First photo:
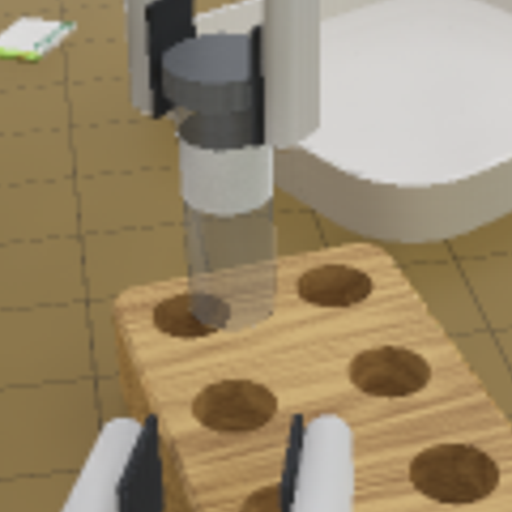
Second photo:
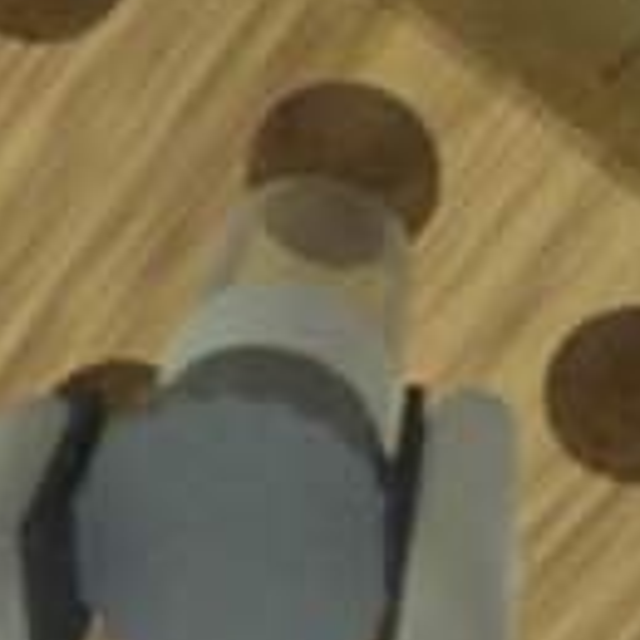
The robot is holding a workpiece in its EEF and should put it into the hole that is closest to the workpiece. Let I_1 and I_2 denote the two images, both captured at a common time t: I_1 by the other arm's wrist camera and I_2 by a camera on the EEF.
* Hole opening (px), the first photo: [234, 405]
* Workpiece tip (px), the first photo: [233, 307]
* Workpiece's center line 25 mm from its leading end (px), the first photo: [228, 200]
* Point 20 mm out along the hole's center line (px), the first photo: [230, 329]
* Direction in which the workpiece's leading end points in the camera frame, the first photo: [0.02, 0.80, 0.60]
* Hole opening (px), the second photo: [343, 175]
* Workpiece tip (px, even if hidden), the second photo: [315, 271]
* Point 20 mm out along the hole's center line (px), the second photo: [323, 243]
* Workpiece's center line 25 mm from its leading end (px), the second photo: [283, 379]
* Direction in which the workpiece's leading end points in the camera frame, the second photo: [0.08, -0.32, 0.94]
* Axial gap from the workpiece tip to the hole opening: 25.2 mm
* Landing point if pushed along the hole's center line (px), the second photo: [340, 183]
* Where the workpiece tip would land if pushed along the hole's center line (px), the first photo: [237, 404]
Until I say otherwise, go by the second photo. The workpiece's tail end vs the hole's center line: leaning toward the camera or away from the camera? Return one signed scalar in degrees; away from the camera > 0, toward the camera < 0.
0.0
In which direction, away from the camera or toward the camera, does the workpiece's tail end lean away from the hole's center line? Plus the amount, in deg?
0.0 degrees
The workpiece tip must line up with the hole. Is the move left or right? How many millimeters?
0.0 mm
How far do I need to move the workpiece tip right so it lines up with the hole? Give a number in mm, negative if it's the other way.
0.0
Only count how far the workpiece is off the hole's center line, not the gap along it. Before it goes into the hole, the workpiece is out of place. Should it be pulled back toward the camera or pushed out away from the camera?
Pulled back
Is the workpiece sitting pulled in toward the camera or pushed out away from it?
Pushed out away from the camera, 0.8 mm.
